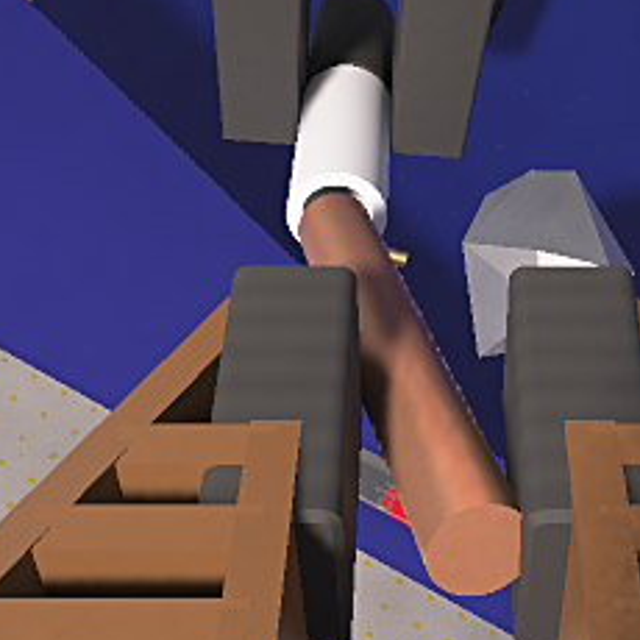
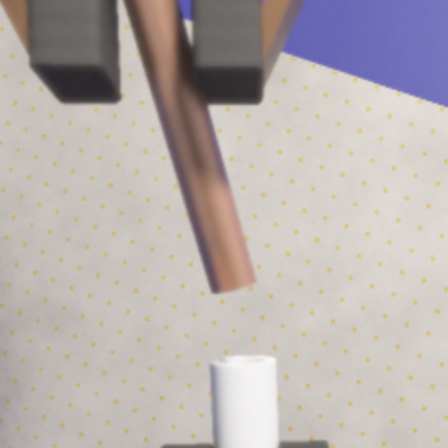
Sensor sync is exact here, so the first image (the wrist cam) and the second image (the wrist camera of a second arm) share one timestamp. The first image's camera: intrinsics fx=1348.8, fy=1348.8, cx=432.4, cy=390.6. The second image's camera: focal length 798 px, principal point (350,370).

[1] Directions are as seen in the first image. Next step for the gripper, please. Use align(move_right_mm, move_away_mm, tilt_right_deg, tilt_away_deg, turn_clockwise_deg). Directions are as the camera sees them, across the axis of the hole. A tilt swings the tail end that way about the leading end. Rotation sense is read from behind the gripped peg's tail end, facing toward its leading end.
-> align(0.1, 5.4, -12, 11, 0)
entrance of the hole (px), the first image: (336,215)
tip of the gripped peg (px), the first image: (334,228)
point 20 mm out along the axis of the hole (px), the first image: (324,355)
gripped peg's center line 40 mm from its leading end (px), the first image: (462,512)
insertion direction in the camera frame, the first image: [-0.01, -0.64, 0.77]
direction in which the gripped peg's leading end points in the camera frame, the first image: [-0.24, -0.49, 0.84]
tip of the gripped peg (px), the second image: (233,285)
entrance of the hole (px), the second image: (242,360)
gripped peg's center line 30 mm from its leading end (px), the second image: (161,35)
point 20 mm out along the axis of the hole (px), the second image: (236,209)
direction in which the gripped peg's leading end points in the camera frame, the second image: [0.23, 0.92, 0.32]
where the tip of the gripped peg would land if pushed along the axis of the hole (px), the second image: (237,366)
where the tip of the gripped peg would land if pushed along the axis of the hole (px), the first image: (340,162)
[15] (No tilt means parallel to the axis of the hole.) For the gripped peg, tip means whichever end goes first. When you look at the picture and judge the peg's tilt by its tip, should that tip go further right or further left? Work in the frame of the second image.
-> The tip should go further left.
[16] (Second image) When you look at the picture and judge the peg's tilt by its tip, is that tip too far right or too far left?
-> The tip is too far right.
